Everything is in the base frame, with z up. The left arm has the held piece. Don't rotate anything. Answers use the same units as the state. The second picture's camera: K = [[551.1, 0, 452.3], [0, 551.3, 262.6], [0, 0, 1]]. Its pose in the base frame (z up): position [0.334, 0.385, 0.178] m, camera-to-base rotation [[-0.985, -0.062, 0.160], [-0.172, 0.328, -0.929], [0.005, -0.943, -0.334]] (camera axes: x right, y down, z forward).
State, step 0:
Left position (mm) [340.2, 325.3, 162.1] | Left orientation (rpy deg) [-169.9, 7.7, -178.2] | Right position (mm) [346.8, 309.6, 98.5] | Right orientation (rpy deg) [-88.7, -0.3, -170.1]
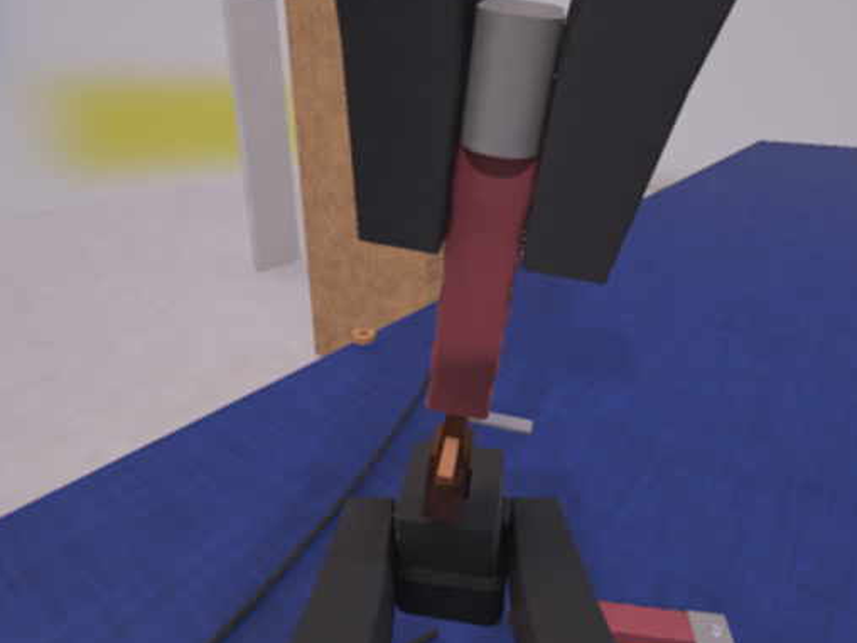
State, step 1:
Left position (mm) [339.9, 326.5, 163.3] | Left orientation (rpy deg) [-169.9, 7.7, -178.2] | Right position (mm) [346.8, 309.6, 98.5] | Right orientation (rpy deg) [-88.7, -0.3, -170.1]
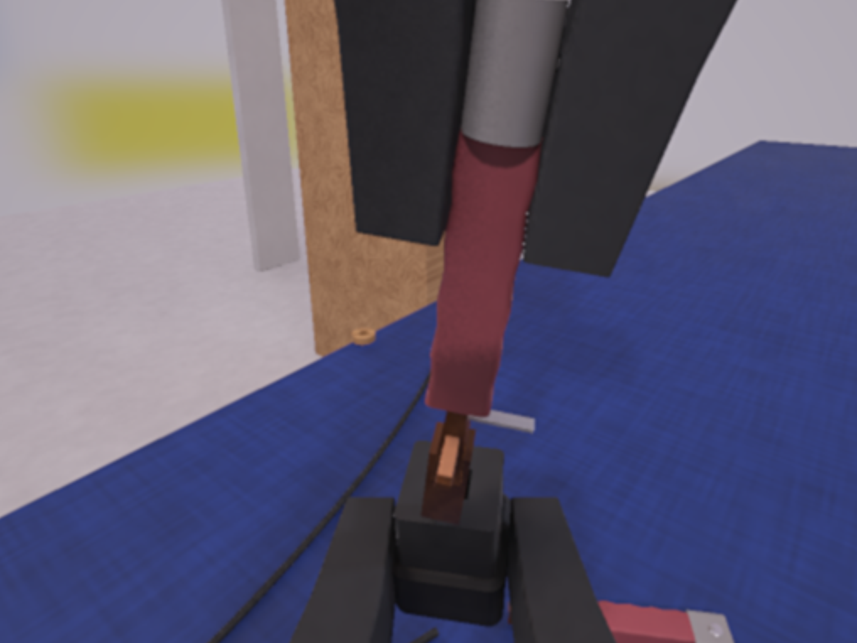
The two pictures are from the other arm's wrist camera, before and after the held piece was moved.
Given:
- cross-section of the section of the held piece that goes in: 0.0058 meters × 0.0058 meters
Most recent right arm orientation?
[-88.7, -0.3, -170.1]

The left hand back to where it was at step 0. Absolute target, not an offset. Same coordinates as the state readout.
[340.2, 325.3, 162.1]
